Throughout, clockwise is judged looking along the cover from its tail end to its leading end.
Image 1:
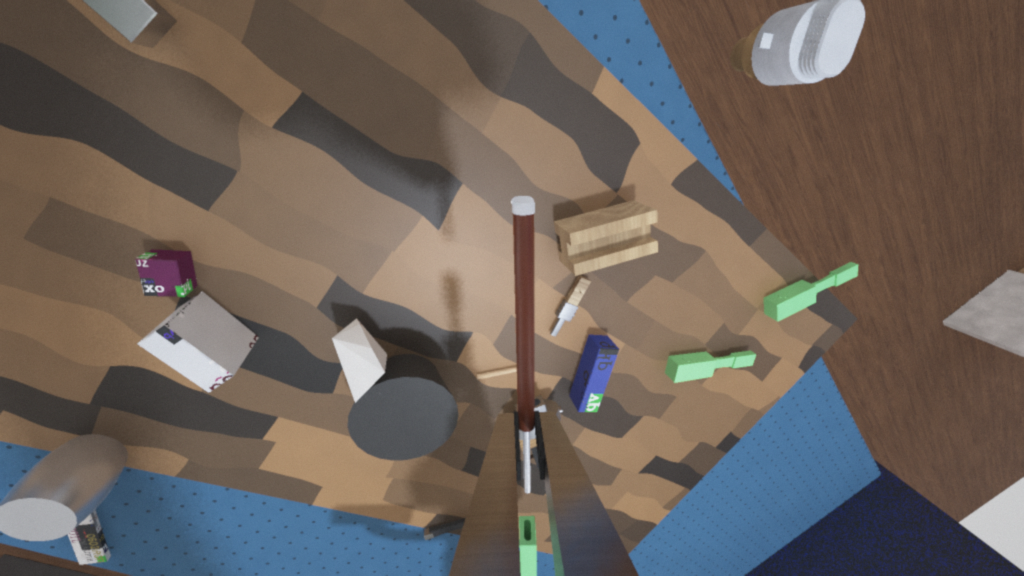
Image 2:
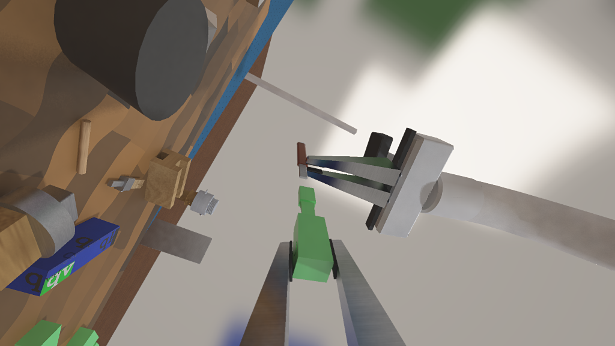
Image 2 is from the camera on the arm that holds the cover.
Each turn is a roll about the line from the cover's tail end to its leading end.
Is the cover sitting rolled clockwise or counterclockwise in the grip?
Clockwise
